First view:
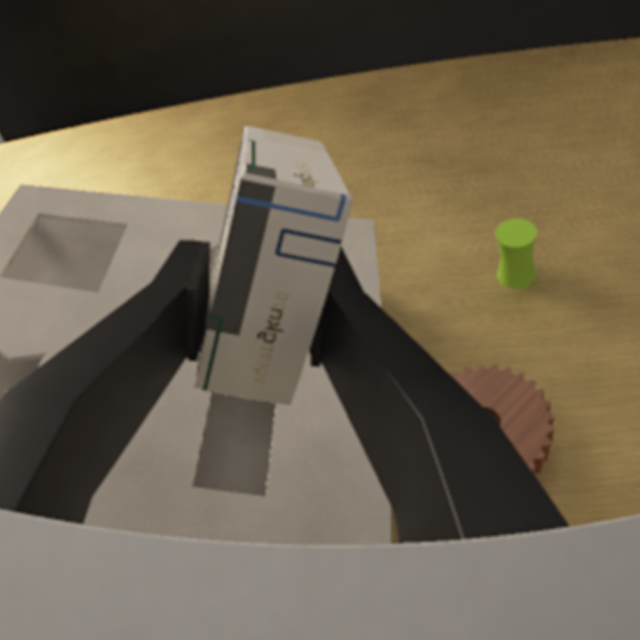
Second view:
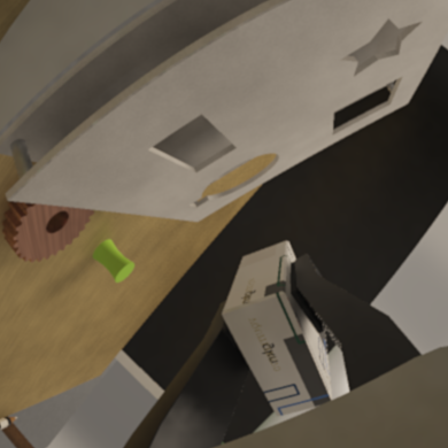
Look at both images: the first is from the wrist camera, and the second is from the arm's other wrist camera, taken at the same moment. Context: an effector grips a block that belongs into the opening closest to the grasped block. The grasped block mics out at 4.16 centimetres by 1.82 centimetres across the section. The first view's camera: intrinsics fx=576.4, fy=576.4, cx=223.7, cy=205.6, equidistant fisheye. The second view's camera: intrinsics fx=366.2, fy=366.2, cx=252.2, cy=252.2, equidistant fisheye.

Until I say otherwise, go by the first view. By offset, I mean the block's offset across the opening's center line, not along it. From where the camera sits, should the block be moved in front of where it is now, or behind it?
behind
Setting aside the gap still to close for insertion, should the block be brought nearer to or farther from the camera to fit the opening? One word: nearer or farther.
farther
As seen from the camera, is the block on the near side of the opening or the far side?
near
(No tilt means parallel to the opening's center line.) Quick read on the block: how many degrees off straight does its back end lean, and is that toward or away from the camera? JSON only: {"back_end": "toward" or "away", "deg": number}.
{"back_end": "away", "deg": 18.4}
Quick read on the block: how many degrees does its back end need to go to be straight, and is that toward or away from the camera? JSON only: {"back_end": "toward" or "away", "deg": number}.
{"back_end": "toward", "deg": 18.4}
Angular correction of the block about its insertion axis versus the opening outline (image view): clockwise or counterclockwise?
clockwise
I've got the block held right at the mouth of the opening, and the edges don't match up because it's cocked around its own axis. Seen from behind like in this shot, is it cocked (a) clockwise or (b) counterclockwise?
b
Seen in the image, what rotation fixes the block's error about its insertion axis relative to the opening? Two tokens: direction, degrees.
clockwise 3.5
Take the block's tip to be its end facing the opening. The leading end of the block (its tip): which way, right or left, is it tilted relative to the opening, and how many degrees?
Left, 8.6°
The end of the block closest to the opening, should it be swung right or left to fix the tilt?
It should be swung right.
